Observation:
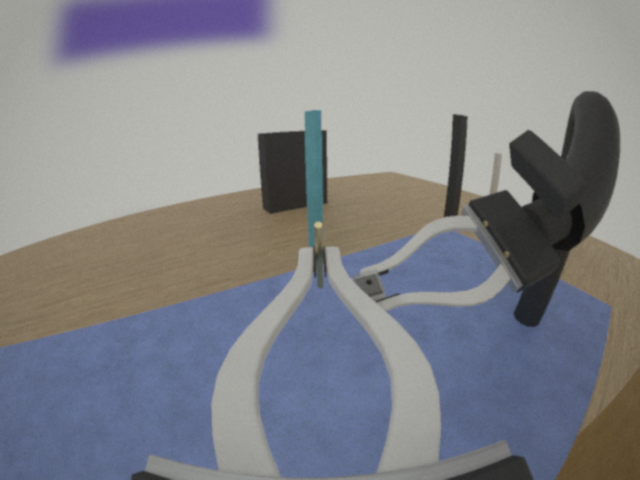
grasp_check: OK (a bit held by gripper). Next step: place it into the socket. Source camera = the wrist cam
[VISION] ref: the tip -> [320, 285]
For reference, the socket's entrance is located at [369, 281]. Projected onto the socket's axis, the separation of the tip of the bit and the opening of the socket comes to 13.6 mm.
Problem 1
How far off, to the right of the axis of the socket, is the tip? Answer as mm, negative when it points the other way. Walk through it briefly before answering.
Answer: Tip at [320, 285], socket at [369, 281]
Gap along the axis ≈ 13.6 mm
Pushed straight in, it lands at [320, 295]
Its miss has a component of 46.4 px to the left
Scale that way ≈ 1.44 px/mm
Offset = 46.4 / 1.44 = 32.2 mm
So: -32.2

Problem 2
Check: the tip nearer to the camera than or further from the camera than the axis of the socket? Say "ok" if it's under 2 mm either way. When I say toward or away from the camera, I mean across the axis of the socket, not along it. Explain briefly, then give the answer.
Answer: Tip at [320, 285], socket at [369, 281]
Gap along the axis ≈ 13.6 mm
Pushed straight in, it lands at [320, 295]
Its miss has a component of 19.4 px nearer to the camera
Scale that way ≈ 1.27 px/mm
Offset = 19.4 / 1.27 = 15.3 mm
So: nearer

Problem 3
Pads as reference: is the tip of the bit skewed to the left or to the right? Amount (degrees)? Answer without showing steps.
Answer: 0°

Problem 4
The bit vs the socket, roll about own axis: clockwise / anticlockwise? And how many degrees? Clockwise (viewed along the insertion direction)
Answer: Can't tell exactly from this view: somewhere between 27° clockwise and 17° anticlockwise. I'd look again from closer, or from another side.
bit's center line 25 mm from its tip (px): [319, 264]
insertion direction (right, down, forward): [0.01, 0.60, 0.80]
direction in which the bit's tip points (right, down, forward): [0.00, 0.60, 0.80]
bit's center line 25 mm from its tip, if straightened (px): [319, 264]
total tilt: 0°
